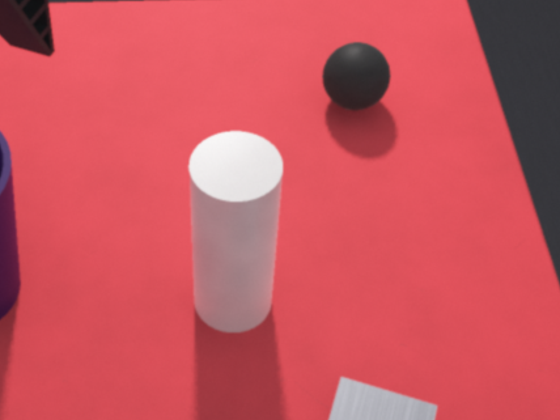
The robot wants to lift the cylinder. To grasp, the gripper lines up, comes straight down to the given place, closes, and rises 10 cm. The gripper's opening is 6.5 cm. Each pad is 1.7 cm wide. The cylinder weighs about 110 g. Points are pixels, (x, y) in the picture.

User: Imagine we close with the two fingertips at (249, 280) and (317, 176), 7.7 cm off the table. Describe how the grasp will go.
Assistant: It slips out as the fingers close.
